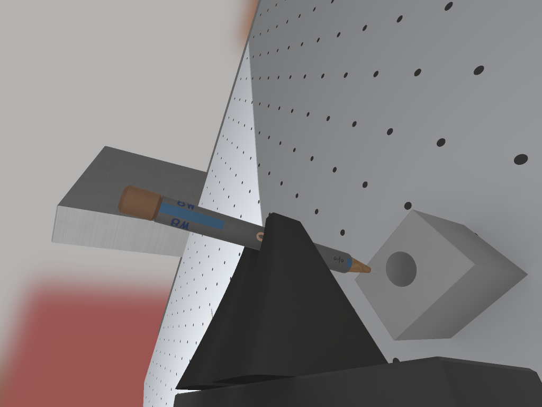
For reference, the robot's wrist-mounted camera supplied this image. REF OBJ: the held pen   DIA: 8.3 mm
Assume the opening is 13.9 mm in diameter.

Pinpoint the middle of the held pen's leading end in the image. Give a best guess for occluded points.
(376, 272)
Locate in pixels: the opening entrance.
(400, 268)
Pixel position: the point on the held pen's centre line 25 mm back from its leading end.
(332, 259)
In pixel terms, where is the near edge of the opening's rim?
(416, 270)
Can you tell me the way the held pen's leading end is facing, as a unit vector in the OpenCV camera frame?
[0.86, 0.31, 0.41]
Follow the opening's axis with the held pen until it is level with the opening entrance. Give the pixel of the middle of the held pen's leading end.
(376, 272)
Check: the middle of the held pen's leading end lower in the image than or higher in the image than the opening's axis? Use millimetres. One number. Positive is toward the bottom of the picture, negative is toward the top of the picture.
3
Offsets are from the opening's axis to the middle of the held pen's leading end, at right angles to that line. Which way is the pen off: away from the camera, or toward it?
away
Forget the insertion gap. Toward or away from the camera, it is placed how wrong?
Too far away from the camera
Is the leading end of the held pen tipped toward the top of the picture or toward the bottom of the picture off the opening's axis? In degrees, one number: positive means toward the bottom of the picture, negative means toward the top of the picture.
6
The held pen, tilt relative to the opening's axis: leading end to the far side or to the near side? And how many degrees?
near side, 1°
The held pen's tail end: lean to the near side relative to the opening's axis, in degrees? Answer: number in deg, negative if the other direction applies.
-1
